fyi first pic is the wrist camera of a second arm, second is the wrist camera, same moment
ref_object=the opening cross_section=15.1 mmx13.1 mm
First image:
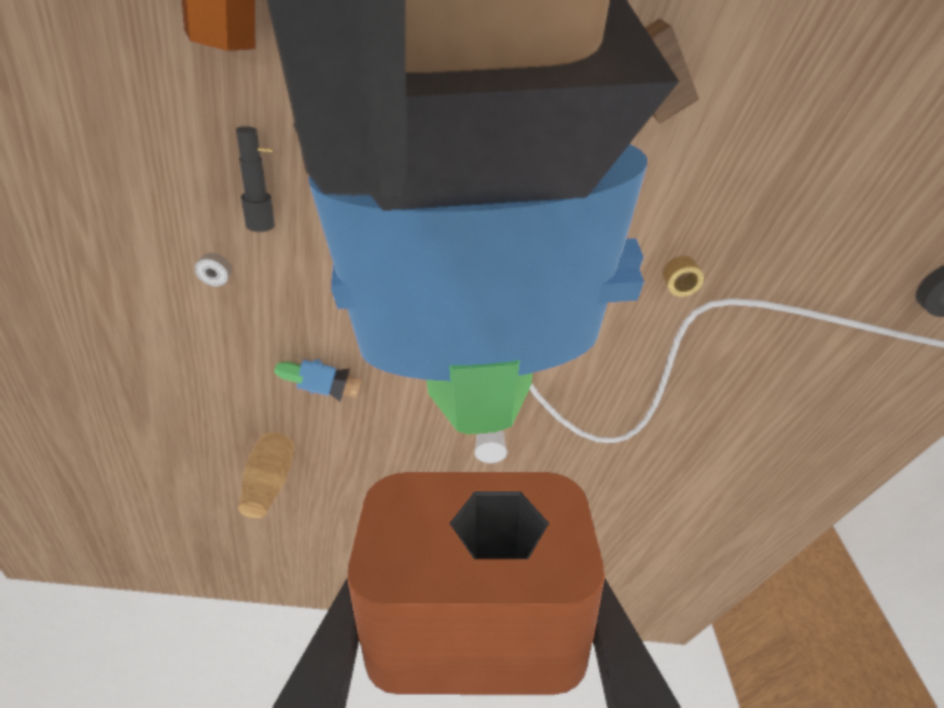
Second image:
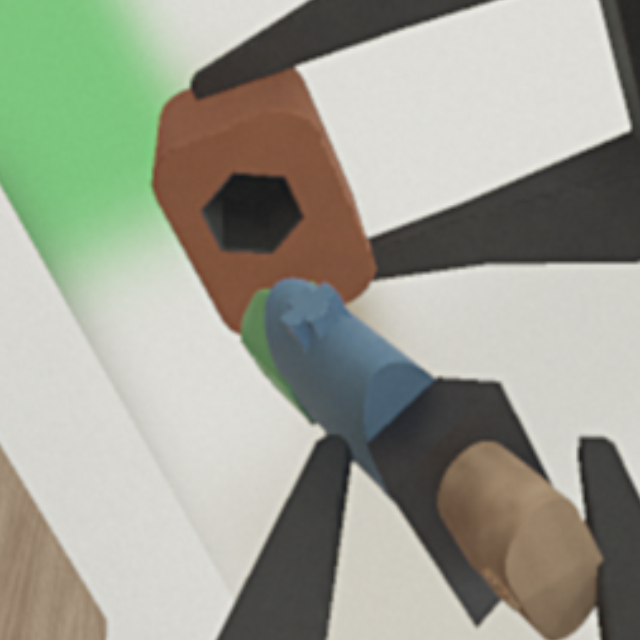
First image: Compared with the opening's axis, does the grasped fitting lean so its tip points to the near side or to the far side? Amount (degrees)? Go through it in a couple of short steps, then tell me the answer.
If it were straight, the grasped fitting would be seen about 53° from end-on
It's seen about 30° from end-on
Its tail end leans 53 - 30 = 23° to the near side, so its tip points to the far side
Answer: Far side, 23 deg
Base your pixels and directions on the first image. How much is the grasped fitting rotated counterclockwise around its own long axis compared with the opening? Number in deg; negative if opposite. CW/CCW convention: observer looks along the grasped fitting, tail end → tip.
5
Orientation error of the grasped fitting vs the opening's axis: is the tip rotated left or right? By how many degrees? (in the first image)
0 deg
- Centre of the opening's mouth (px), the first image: (499, 523)
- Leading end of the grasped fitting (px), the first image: (479, 413)
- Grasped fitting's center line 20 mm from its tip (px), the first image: (479, 322)
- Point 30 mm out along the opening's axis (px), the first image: (503, 365)
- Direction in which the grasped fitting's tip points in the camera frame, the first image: [0.01, 0.60, 0.80]
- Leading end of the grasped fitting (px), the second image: (268, 310)
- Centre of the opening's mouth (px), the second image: (253, 214)
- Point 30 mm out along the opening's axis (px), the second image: (263, 328)
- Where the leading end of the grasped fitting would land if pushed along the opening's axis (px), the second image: (260, 230)
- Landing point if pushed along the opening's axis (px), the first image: (479, 522)
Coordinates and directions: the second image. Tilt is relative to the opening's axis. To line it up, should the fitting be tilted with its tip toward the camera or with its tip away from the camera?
Tilt it 7° with its tip toward the camera.
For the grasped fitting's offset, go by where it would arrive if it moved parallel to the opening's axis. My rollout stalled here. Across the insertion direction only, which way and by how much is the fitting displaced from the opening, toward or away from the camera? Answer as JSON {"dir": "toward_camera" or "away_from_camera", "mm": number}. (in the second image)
{"dir": "away_from_camera", "mm": 3.1}
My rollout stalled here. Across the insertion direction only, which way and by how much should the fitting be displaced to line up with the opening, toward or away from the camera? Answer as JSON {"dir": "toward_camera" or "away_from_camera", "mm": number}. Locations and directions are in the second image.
{"dir": "toward_camera", "mm": 3.1}
